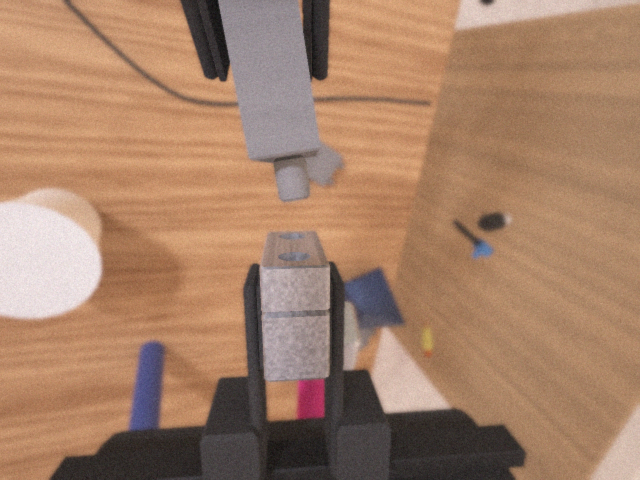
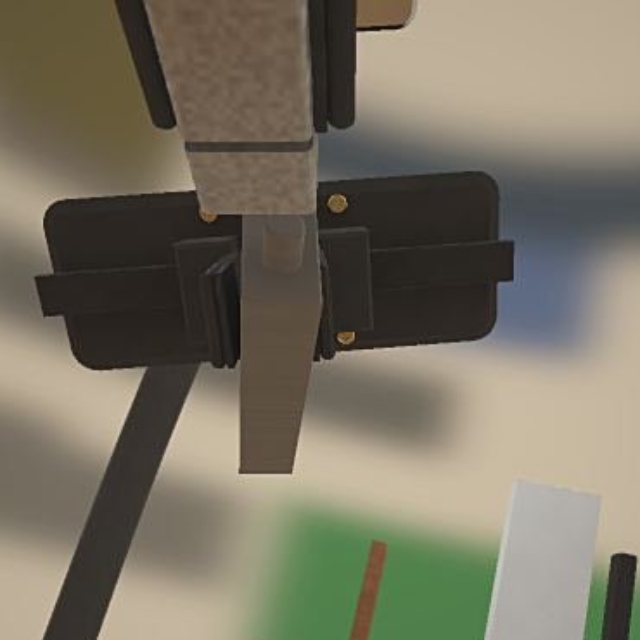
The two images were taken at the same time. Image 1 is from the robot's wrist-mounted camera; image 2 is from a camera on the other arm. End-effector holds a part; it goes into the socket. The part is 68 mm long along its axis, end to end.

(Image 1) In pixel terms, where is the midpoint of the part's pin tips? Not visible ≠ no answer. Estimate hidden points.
[297, 196]

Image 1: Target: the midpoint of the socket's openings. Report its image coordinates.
[293, 245]

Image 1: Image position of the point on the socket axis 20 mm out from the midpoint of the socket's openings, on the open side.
[291, 156]

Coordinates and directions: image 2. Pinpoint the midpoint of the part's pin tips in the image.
[283, 179]

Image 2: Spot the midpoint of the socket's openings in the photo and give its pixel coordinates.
[266, 126]

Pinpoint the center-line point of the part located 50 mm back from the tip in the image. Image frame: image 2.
[268, 370]

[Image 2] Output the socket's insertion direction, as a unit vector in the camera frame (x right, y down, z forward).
[0.00, -0.46, -0.89]

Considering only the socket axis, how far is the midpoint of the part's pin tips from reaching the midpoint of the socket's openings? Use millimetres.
12 mm

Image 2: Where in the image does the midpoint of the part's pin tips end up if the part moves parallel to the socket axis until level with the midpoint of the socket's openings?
[275, 108]

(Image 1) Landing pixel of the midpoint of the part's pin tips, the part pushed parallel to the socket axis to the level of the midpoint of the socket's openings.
[298, 249]

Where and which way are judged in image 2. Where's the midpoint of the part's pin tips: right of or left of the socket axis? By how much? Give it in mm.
right, 1 mm

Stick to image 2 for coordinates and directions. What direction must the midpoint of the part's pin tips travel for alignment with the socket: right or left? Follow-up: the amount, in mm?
left, 1 mm

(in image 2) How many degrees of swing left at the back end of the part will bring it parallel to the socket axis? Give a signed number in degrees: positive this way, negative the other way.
-9.1

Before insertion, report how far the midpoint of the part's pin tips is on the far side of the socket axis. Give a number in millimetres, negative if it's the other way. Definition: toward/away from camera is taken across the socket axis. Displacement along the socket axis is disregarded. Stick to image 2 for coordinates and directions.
3

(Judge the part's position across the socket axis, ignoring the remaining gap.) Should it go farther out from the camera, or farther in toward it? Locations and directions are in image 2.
Farther in toward the camera, 3 mm.

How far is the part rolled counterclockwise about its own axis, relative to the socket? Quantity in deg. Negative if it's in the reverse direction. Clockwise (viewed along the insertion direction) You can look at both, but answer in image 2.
-3.9

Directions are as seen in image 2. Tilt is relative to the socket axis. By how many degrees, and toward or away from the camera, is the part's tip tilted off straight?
2.1 degrees, away from the camera.

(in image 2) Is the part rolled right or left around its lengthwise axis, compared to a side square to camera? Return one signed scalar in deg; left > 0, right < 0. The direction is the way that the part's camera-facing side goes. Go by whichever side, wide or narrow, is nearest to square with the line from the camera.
-4.2

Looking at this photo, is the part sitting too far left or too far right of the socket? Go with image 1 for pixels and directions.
It's sitting too far right.
